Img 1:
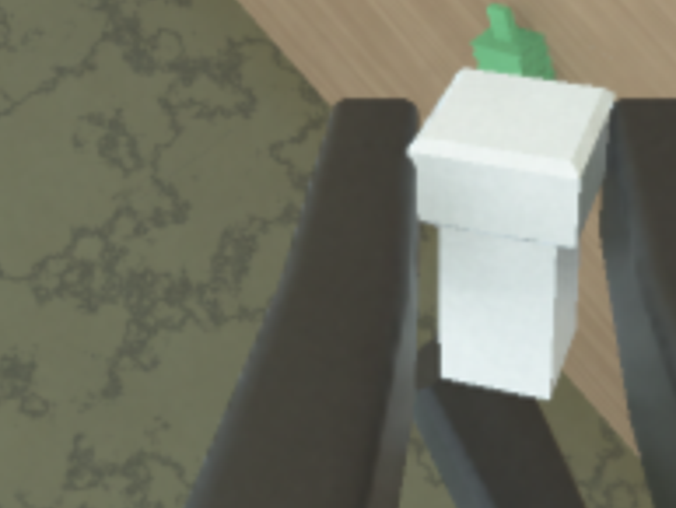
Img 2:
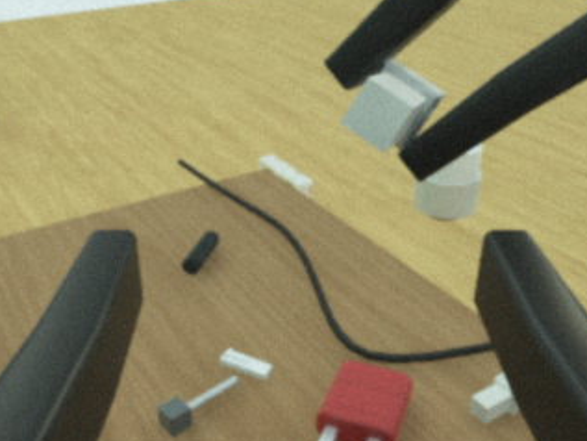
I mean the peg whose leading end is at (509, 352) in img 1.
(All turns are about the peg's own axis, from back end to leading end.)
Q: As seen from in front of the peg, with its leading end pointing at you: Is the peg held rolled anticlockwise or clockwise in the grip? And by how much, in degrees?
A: 17.2° anticlockwise
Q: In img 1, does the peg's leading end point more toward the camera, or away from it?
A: away
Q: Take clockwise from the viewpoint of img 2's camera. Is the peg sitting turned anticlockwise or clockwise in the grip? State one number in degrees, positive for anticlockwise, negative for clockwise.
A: 17.2
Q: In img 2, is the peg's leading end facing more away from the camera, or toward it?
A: toward
